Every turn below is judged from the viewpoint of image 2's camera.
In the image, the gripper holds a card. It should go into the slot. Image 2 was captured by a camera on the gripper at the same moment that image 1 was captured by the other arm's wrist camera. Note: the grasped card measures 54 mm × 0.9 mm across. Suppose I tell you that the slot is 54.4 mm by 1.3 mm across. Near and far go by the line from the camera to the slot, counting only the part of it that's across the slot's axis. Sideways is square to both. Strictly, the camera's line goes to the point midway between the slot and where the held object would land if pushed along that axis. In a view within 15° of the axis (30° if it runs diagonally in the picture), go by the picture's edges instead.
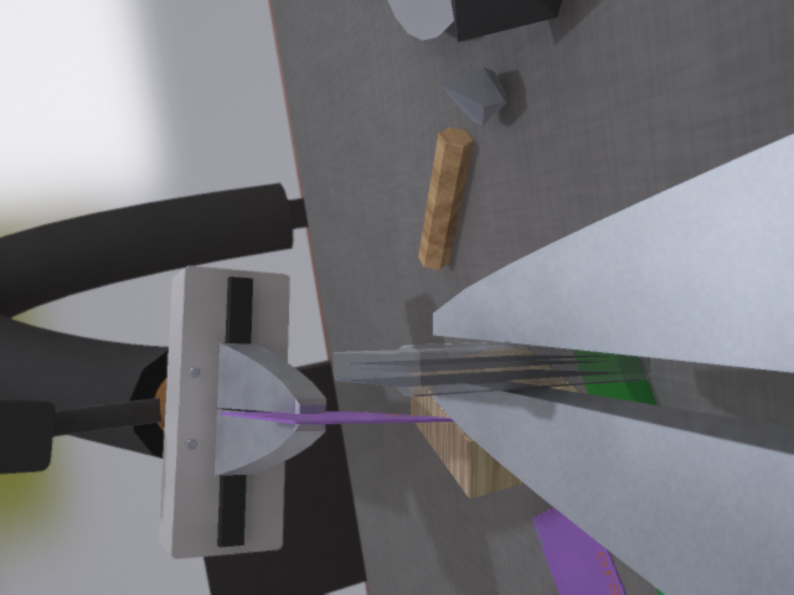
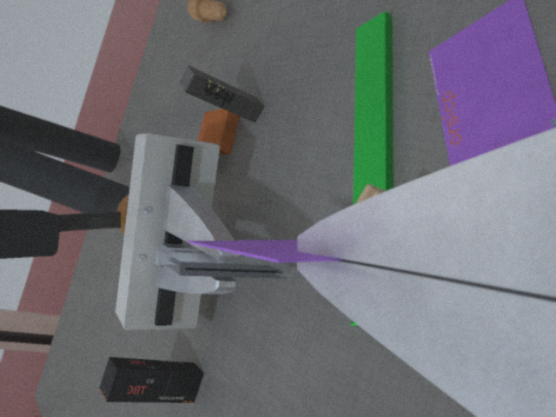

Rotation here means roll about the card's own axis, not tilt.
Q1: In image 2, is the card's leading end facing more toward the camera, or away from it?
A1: Away

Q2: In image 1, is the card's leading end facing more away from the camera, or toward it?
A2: Toward

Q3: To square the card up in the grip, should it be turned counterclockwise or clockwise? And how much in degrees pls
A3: 0.0°
